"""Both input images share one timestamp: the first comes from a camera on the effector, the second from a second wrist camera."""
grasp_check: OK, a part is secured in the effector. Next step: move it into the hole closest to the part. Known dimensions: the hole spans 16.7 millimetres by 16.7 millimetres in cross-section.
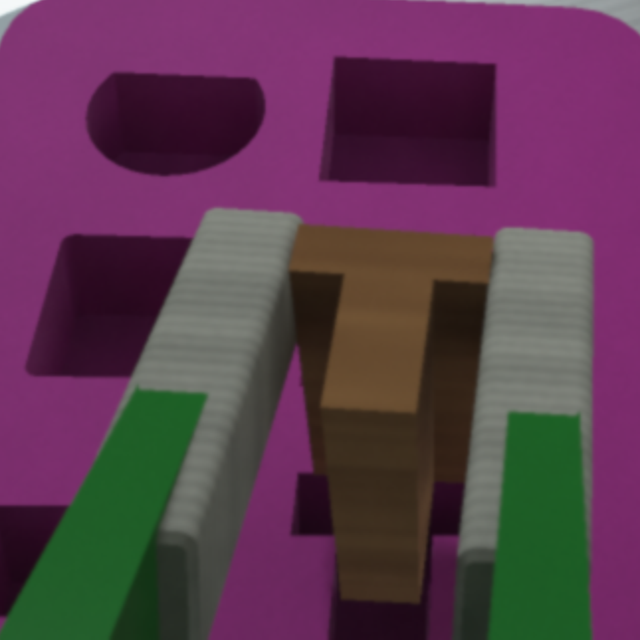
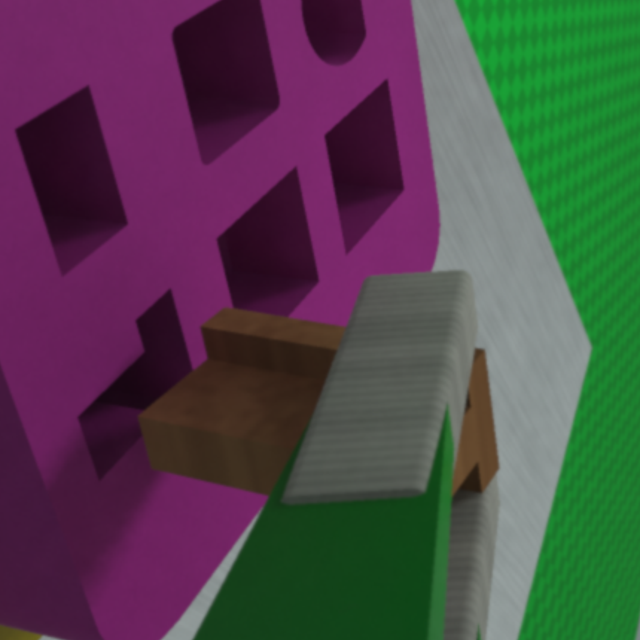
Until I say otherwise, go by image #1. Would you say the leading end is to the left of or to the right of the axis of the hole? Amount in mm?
right, 0.5 mm
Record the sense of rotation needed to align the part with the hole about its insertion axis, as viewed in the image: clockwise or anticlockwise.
anticlockwise
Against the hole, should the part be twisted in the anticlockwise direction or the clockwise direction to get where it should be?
anticlockwise
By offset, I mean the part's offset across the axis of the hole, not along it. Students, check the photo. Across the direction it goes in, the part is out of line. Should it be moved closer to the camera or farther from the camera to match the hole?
Closer
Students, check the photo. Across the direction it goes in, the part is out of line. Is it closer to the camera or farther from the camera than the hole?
Farther
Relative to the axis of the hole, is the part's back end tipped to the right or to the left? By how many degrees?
left, 3°
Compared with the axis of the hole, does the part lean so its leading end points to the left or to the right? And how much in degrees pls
right, 3°
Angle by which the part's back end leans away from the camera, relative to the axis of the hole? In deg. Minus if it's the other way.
-4
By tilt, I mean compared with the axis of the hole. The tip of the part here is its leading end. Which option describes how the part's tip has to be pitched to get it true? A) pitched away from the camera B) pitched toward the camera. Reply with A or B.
B
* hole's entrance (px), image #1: (383, 559)
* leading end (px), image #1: (392, 515)
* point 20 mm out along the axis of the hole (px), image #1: (389, 434)
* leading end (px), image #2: (193, 401)
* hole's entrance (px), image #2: (140, 396)
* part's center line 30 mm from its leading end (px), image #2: (440, 450)
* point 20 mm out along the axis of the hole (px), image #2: (306, 424)
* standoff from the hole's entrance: 5.7 mm
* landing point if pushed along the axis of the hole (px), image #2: (148, 393)
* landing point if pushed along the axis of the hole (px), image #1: (390, 548)
